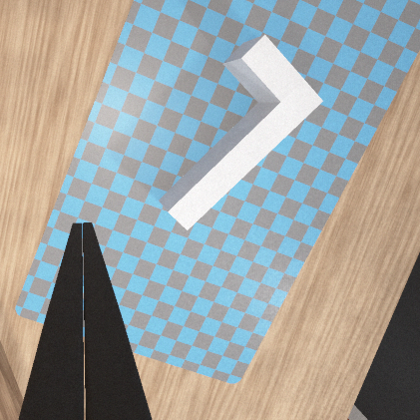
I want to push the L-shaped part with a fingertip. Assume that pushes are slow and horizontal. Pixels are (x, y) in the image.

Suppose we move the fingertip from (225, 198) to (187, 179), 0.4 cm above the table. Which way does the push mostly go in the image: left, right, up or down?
left

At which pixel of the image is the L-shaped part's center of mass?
(240, 135)

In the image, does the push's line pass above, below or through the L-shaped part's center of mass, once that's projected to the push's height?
Below it

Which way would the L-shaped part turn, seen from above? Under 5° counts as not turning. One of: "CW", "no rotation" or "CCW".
CW
